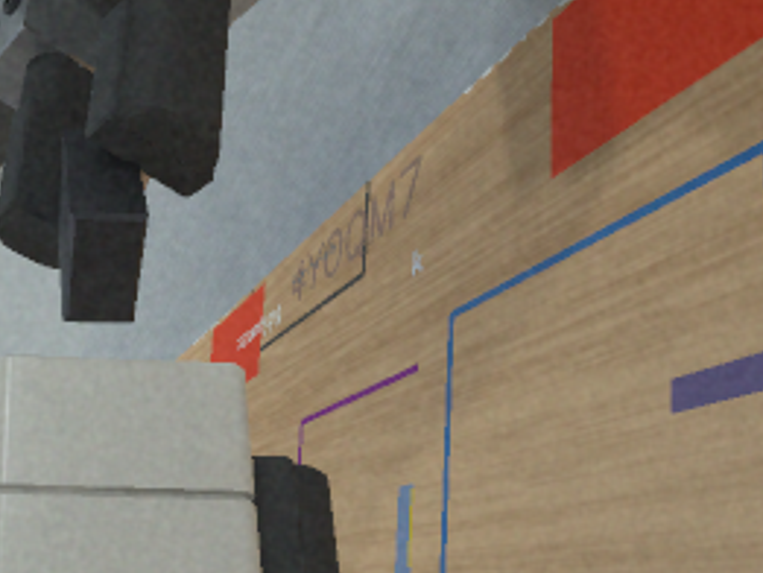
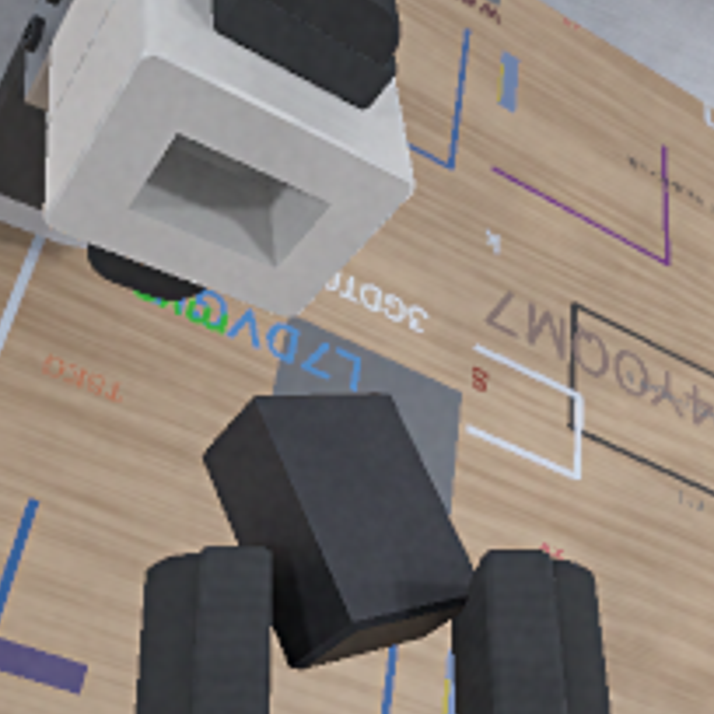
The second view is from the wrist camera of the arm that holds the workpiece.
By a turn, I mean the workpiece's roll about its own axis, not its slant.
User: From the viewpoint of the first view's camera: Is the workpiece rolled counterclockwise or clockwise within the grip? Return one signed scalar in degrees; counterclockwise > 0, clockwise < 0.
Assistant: +34
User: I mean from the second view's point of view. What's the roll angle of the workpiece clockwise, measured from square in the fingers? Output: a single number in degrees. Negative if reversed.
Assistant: +34
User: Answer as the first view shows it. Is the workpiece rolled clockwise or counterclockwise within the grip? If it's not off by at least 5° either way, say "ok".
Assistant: Counterclockwise
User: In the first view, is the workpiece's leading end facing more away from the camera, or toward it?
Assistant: Toward
